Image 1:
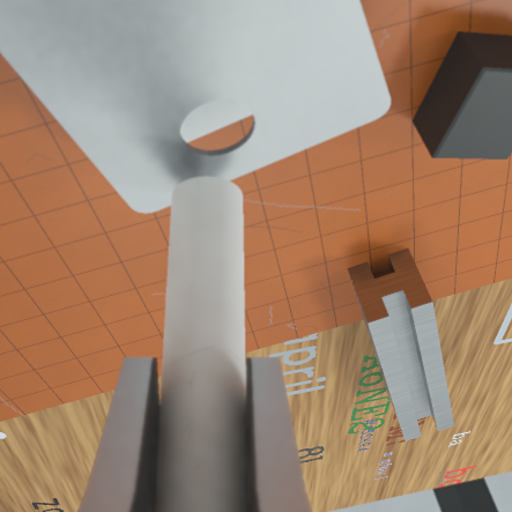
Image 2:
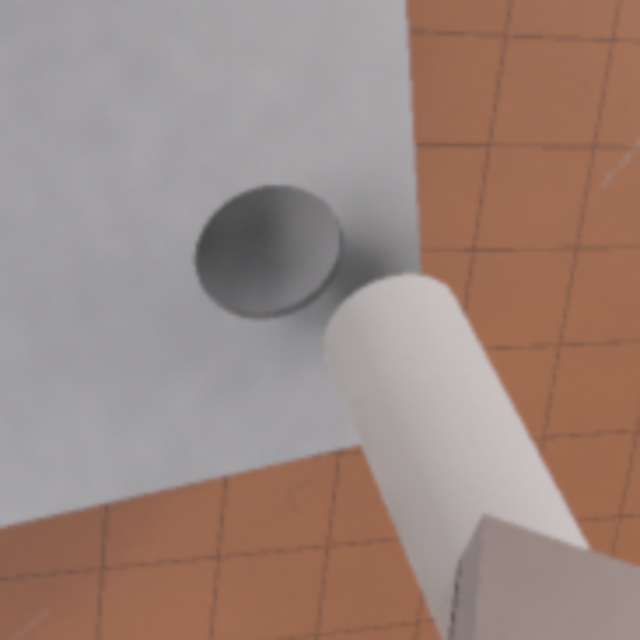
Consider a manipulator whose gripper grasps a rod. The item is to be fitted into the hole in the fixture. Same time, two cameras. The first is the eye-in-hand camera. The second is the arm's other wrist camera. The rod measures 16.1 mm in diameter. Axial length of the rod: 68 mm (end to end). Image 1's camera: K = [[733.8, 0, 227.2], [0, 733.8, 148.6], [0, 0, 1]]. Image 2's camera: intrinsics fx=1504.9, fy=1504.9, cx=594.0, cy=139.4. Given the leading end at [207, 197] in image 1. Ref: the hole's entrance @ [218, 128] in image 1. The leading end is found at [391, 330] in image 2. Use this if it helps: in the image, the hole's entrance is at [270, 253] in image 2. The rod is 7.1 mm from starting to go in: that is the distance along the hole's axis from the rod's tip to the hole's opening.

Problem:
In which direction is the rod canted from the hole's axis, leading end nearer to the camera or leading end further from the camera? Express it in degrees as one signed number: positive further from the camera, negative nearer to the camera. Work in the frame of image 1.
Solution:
-5
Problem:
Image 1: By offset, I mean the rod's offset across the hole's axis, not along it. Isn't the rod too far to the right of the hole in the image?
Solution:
No
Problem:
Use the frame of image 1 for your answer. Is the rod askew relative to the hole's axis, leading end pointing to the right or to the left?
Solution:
Right
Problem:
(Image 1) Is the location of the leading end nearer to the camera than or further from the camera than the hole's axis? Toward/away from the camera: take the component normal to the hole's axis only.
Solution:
Further
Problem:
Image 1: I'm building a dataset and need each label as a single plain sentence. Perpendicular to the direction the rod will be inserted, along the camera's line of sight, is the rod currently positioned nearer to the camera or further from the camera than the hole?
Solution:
It is positioned further from the camera.
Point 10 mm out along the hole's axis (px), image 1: [226, 161]
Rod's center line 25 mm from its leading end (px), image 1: [205, 297]
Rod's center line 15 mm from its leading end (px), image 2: [434, 421]
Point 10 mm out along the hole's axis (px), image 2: [289, 293]
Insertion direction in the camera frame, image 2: [-0.38, -0.36, 0.85]
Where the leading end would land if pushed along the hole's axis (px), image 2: [375, 302]
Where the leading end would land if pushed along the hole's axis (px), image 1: [202, 174]
